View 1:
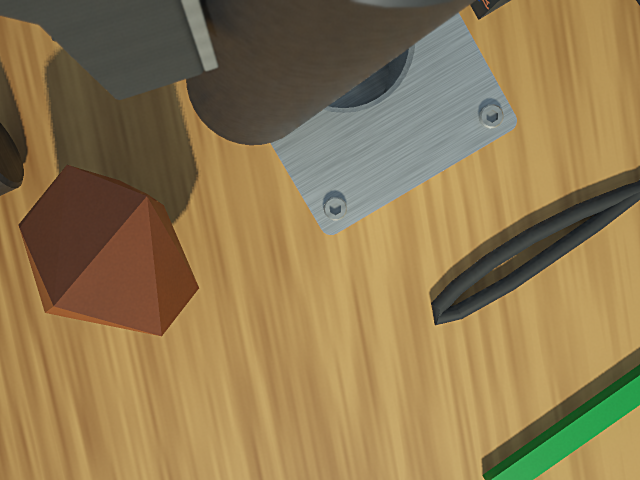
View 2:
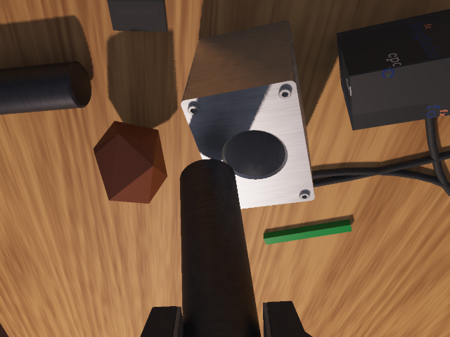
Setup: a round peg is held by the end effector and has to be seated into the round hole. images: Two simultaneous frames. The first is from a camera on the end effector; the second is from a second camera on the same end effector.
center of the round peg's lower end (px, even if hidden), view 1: (251, 81)
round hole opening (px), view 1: (343, 39)
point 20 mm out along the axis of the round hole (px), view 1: (348, 19)
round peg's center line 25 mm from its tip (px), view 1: (262, 57)
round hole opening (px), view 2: (254, 156)
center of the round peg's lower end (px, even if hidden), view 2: (207, 177)
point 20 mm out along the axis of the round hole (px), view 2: (253, 183)
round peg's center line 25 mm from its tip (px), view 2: (210, 215)
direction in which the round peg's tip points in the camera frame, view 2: [-0.09, -0.69, 0.72]
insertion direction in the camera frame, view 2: [0.08, -0.68, 0.73]
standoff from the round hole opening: 12.3 mm
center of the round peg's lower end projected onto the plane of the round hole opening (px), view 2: (210, 161)
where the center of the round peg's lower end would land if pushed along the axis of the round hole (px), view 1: (255, 88)

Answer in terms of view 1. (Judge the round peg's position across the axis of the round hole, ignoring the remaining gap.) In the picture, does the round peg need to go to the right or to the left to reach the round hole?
It needs to go to the right.

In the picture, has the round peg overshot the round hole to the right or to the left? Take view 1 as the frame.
It has overshot to the left.

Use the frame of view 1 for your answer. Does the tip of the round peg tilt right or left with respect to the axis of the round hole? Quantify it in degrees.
9.6° left

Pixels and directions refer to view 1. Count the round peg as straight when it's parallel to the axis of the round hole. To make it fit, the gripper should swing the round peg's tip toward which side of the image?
Right

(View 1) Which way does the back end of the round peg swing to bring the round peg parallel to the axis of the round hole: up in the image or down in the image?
down

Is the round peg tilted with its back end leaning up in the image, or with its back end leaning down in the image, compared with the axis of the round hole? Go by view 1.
up

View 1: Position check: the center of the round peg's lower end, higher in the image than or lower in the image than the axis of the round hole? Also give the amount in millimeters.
11.6 mm lower

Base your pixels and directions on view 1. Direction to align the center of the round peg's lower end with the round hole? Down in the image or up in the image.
up

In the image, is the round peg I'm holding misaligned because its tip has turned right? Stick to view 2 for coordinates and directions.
No

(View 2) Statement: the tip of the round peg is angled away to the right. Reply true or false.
false

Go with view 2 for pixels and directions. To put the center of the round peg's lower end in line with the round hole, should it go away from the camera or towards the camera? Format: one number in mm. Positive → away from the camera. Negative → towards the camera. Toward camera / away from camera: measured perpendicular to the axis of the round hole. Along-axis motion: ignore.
-6.8

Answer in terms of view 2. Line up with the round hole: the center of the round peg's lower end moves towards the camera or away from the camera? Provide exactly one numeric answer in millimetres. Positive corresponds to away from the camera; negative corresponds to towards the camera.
-6.8

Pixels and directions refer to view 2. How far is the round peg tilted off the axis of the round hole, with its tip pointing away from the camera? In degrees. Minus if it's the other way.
-0.2

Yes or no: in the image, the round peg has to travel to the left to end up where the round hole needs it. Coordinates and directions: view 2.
No
